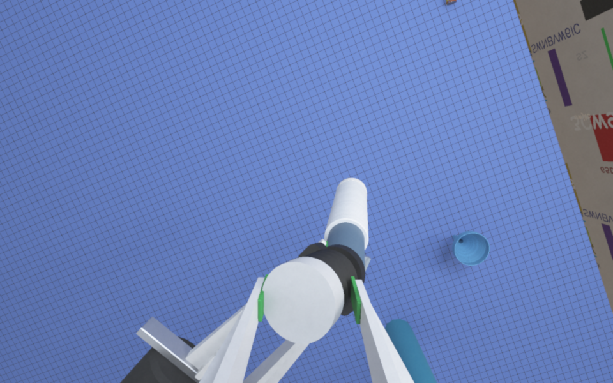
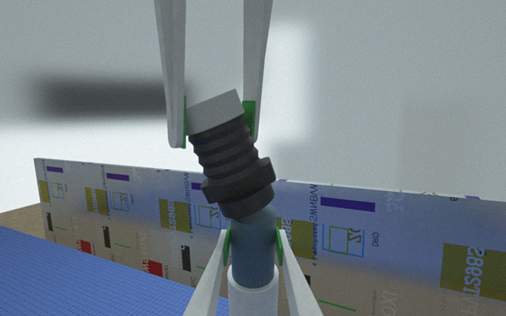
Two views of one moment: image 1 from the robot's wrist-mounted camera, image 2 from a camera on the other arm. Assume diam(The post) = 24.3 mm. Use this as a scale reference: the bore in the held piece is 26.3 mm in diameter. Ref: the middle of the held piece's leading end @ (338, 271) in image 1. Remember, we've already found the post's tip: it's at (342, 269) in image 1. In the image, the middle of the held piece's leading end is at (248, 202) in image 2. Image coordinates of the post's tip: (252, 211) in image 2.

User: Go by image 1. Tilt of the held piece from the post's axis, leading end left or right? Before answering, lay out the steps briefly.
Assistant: Leading end at (338, 271)
50 mm back along its center line: (302, 298)
If it were straight, that would be at (330, 336)
The difference has a component of 32.1 px left
At about 2.55 px/mm, that's 32.1 / 2.55 = 12.6 mm
Its tail end leans asin(12.6 / 50) = 15° that way, so its leading end points right
So: right
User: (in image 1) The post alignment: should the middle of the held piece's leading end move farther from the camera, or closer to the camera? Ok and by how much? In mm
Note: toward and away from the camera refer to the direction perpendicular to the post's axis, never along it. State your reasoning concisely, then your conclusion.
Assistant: Image 1: leading end at (338, 271), post at (342, 269)
Image 2: leading end at (248, 202), post at (252, 211)
Let g be the gap along the axis, d the offset away from image 1's camera, and s the offset to the right in image 1
s ≈ -1.9 mm
In image 1 it looks 1.4 mm out along the axis: 0.5 g + 0.87 d + 0.01 s = 1.4
In image 2 it looks 4.5 mm out along the axis: 0.86 g - 0.41 d + 0.3 s = 4.5
Solving: g = 5.2 mm, d = -1.4 mm
So: 1.4 mm farther
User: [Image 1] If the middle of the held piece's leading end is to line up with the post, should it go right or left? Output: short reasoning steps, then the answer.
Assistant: Leading end at (338, 271), post at (342, 269)
Gap along the axis ≈ 5.3 mm
Pushed straight on, it lands at (339, 266)
Its miss has a component of 3.5 px left
Scale that way ≈ 1.83 px/mm
Offset = 3.5 / 1.83 = 1.9 mm
So: right
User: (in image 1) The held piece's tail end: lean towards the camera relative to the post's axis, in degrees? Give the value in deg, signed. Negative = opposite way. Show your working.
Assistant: Leading end at (338, 271)
50 mm back along its center line: (302, 298)
If it were straight, that would be at (330, 336)
The difference has a component of 27.6 px closer to the camera
At about 2.13 px/mm, that's 27.6 / 2.13 = 13.0 mm
Its tail end leans asin(13.0 / 50) = 15° that way, so its leading end points farther from the camera
So: 15
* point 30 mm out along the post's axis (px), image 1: (338, 301)
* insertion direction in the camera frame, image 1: [0.16, -0.28, 0.95]
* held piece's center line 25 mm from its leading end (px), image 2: (229, 159)
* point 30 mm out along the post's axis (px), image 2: (252, 157)
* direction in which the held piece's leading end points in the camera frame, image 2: [0.36, 0.90, 0.26]
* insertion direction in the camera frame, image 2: [0.00, 0.94, 0.34]
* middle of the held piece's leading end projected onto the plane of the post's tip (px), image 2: (248, 211)
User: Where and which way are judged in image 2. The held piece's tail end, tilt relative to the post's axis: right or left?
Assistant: left
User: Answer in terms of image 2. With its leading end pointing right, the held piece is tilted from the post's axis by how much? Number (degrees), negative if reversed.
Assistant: 21
